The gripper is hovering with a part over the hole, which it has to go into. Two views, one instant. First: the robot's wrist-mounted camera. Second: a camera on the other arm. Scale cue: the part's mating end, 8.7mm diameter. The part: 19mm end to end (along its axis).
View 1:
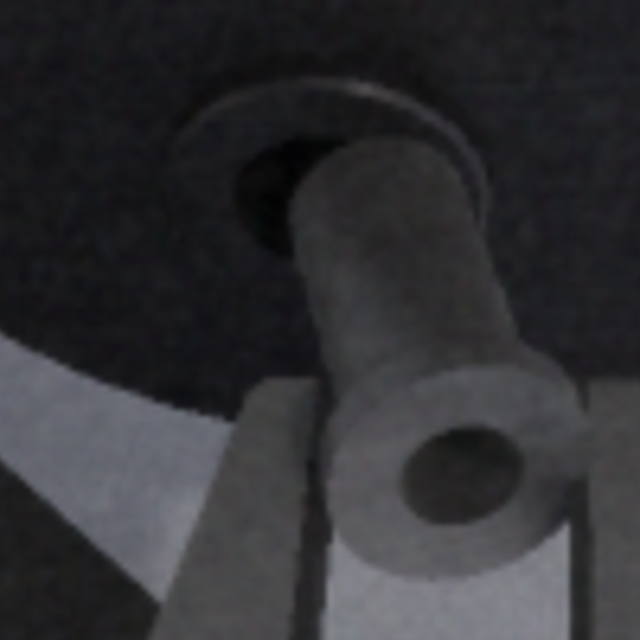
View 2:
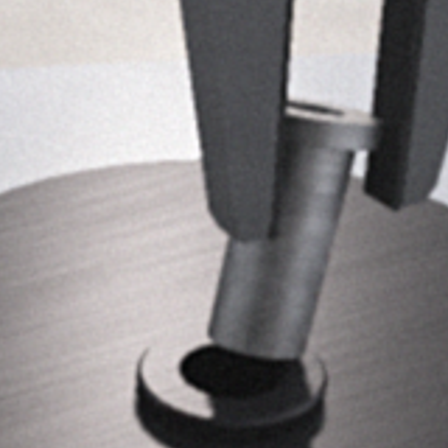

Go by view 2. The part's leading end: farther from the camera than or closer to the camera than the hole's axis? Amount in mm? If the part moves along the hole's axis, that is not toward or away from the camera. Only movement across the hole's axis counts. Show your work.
View 2: tip at [255, 342], hole at [231, 369]
View 1: tip at [377, 210], hole at [324, 202]
Let g be the gap along the axis, d the offset away from view 2's camera, and s the offset to the right in view 2
s ≈ 1.8 mm
In view 2 it looks 2.4 mm out along the axis: 0.85 g + 0.52 d = 2.4
In view 1 it looks 0.2 mm out along the axis: 0.73 g - 0.62 d + 0.29 s = 0.2
Solving: g = 1.5 mm, d = 2.2 mm
=> 2.2 mm farther

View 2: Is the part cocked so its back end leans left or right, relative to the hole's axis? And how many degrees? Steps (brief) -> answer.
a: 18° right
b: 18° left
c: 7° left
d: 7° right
Tip at [255, 342]
10 mm back along its center line: [283, 225]
If it were straight, that would be at [268, 235]
The difference has a component of 14.7 px right
At about 12.16 px/mm, that's 14.7 / 12.16 = 1.2 mm
Its back end leans asin(1.2 / 10) = 7° that way, so its tip points left
=> d

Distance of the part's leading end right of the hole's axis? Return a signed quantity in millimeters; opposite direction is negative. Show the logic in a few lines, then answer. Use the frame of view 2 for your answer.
Tip at [255, 342], hole at [231, 369]
Gap along the axis ≈ 1.5 mm
Pushed straight in, it lands at [254, 357]
Its miss has a component of 20.8 px right
Scale that way ≈ 11.58 px/mm
Offset = 20.8 / 11.58 = 1.8 mm
=> 1.8

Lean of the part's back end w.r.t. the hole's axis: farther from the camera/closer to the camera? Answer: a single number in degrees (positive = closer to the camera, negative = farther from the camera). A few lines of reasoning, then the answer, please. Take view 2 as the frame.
If it were straight, the part would be seen about 60° from end-on
It's seen about 76° from end-on
Its back end leans 76 - 60 = 16° farther from the camera, so its tip points closer to the camera
=> -16
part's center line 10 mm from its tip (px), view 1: [417, 338]
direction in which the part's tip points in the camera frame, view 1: [-0.23, -0.47, 0.85]
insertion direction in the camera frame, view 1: [0.02, -0.63, 0.77]
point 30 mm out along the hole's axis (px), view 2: [269, 15]
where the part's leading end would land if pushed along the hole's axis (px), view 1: [378, 189]

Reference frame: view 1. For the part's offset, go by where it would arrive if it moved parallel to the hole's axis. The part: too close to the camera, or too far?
Too close
